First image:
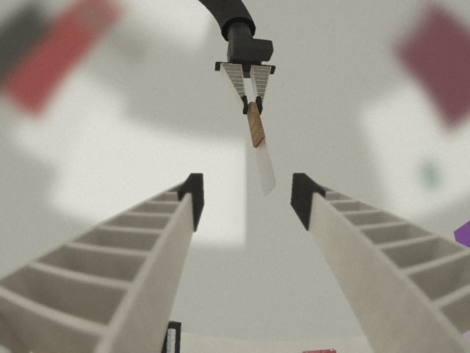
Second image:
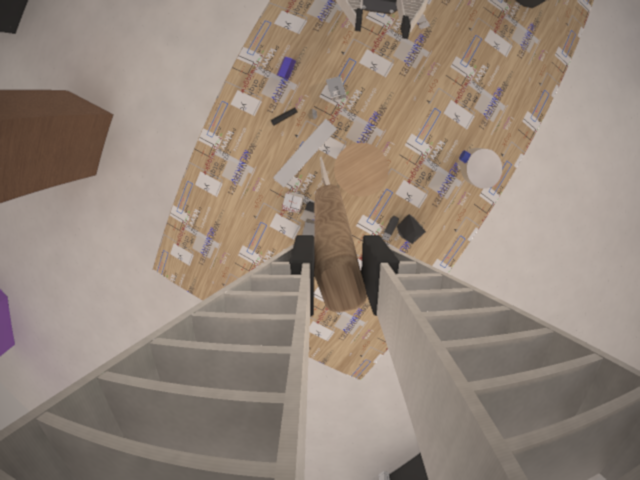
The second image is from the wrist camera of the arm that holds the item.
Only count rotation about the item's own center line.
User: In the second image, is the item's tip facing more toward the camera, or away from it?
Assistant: Away

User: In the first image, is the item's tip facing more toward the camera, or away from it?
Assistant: Toward

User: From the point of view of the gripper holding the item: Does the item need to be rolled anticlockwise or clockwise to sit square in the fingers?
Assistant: Clockwise
